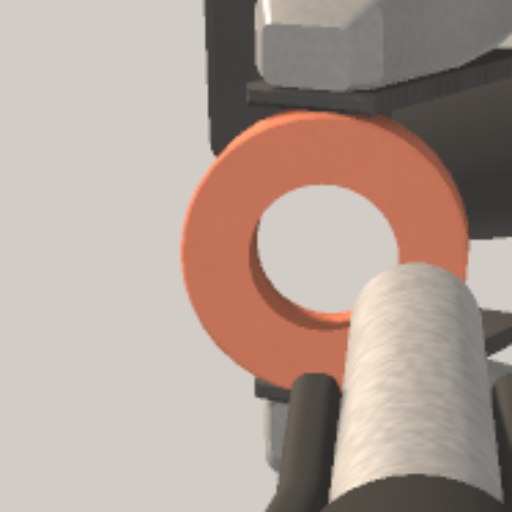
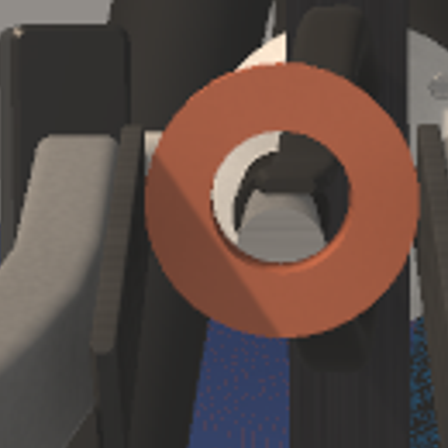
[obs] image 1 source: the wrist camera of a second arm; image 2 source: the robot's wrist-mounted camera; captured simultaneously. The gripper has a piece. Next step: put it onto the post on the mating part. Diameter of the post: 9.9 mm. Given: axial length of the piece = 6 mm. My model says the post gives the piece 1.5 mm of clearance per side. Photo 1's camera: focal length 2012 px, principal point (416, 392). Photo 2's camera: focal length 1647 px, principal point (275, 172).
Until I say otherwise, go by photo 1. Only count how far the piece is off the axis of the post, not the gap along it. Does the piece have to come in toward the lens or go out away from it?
in
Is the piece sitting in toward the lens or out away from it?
out
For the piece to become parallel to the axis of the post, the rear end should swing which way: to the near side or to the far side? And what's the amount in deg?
0°
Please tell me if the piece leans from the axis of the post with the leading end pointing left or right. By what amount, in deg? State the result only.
Left, 3°
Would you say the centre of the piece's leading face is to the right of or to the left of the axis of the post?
Left
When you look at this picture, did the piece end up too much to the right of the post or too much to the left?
left
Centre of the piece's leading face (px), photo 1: (323, 258)
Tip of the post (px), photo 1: (416, 326)
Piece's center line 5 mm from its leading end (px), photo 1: (328, 245)
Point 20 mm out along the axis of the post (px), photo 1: (416, 264)
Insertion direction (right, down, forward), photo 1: [0.00, 0.30, -0.95]
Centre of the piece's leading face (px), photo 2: (281, 194)
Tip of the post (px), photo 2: (280, 253)
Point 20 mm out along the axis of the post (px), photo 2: (280, 275)
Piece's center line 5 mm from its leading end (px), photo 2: (281, 201)
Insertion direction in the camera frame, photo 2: [0.00, -0.06, 1.00]
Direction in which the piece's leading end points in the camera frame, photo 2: [-0.01, -0.10, 0.99]
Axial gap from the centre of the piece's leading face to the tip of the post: 22.6 mm
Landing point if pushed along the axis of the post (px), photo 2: (281, 180)
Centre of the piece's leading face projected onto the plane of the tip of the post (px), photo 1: (310, 328)
